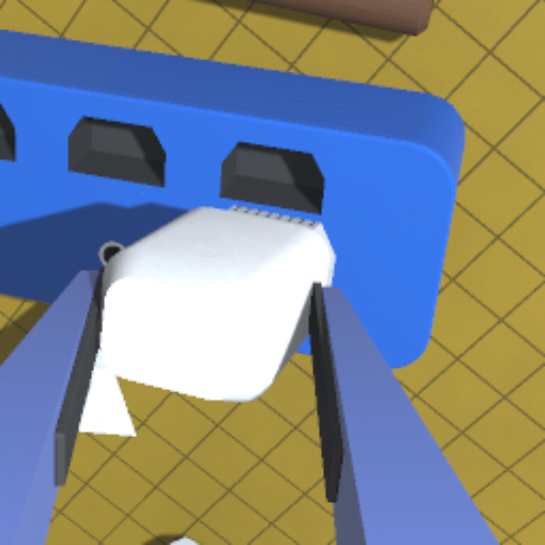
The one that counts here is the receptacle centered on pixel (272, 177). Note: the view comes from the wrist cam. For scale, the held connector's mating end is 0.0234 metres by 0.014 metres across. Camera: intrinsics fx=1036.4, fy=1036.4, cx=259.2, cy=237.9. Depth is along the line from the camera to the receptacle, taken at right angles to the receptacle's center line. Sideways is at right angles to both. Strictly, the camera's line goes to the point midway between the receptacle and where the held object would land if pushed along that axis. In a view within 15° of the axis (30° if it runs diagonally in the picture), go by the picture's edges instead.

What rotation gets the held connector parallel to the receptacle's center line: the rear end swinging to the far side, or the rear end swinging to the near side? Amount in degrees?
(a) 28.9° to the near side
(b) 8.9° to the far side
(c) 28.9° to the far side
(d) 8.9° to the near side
b
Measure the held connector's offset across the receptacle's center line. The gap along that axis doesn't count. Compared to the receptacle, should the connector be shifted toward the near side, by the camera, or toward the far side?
Toward the far side, 8.6 mm.
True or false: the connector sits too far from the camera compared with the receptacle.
False
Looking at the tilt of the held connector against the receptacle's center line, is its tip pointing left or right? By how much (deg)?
Right, 7.8°
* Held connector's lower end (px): (272, 250)
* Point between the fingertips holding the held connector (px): (209, 296)
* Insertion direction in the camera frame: [0.24, -0.42, 0.88]
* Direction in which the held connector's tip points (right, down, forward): [0.28, -0.23, 0.93]
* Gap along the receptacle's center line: 45.0 mm
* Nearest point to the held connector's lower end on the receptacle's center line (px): (217, 266)
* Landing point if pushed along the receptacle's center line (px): (318, 162)
